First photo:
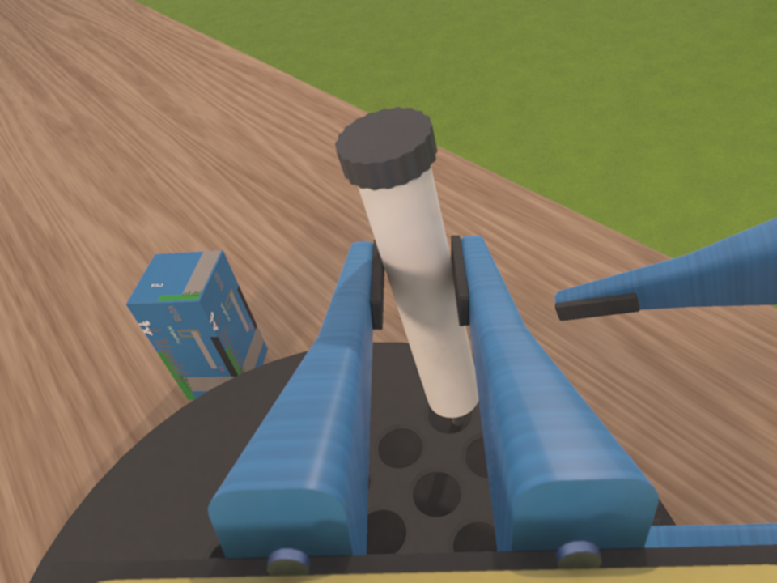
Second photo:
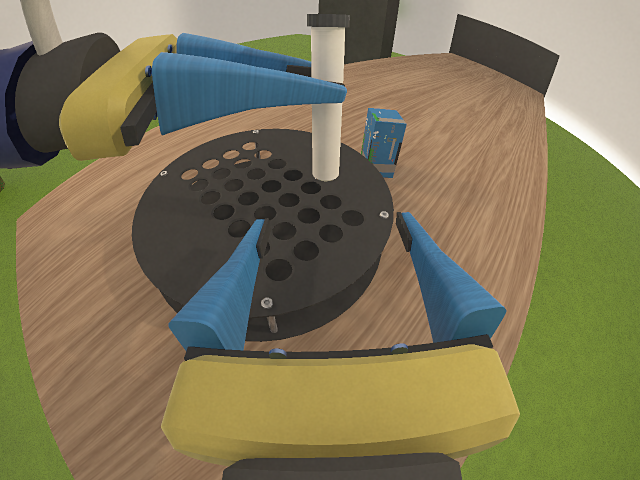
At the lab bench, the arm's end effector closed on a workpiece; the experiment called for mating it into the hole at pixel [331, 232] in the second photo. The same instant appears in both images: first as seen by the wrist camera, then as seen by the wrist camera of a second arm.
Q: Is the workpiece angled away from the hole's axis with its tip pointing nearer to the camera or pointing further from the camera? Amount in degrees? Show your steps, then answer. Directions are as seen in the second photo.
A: If it were straight, the workpiece would be seen about 54° from end-on
It's seen about 57° from end-on
Its tail end leans 57 - 54 = 3° further from the camera, so its tip points nearer to the camera
=> nearer, 3 degrees

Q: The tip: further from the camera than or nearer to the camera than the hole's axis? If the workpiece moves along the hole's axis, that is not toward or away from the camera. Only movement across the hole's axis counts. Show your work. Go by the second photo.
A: The second photo: tip at x=325, y=174, hole at x=331, y=232
The first photo: tip at x=454, y=396, hole at x=488, y=455
Let g be the gap along the axis, d the offset away from the second photo's camera, and s the offset to the right in the second photo
s ≈ -7.0 mm
In the second photo it looks 33.9 mm out along the axis: 0.67 g + 0.74 d + 0.02 s = 33.9
In the first photo it looks -8.8 mm across the axis (right is positive): -0.97 d + 0.23 s = -8.8
Solving: g = 42.6 mm, d = 7.4 mm
=> further

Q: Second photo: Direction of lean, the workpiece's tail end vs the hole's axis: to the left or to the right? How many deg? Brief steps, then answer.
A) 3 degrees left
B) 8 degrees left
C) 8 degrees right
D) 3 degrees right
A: Tip at x=325, y=174
50 mm back along its center line: x=327, y=94
If it were straight, that would be at x=331, y=96
The difference has a component of 5.0 px to the left
At about 2.0 px/mm, that's 5.0 / 2.0 = 2.5 mm
Its tail end leans asin(2.5 / 50) = 3° that way, so its tip points to the right
=> A

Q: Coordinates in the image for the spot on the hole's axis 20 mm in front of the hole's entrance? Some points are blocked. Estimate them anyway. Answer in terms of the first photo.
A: x=485, y=423

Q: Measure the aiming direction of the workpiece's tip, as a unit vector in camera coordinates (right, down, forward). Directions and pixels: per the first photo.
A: [0.23, 0.68, 0.70]

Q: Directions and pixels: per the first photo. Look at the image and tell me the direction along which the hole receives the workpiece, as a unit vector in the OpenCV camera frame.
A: [0.16, 0.71, 0.68]

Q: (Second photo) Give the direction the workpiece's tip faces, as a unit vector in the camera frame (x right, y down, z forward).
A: [0.00, 0.69, 0.72]

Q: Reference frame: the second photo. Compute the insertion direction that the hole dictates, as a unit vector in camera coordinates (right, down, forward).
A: [-0.05, 0.64, 0.76]

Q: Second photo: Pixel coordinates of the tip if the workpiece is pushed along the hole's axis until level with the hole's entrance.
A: x=321, y=223

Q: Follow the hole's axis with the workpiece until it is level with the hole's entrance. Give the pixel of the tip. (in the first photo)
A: x=464, y=469
